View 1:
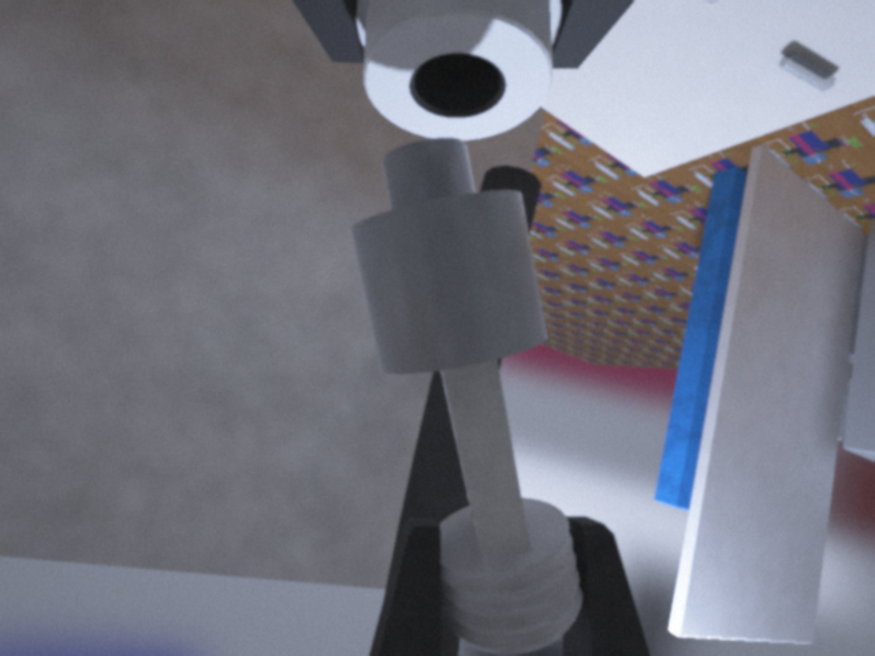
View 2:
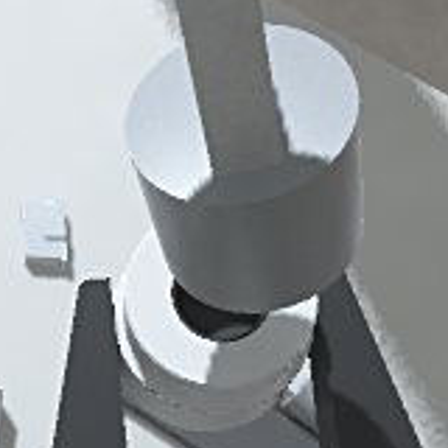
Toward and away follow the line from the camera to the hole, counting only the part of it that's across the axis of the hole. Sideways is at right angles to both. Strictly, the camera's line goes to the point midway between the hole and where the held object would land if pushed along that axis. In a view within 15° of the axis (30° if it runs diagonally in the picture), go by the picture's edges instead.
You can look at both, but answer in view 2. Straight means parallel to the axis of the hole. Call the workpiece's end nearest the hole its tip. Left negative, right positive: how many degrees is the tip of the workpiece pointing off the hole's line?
19°

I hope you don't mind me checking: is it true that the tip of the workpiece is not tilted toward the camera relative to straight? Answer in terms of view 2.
No

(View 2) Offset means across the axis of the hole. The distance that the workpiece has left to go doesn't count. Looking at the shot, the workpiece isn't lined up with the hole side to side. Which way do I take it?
Left
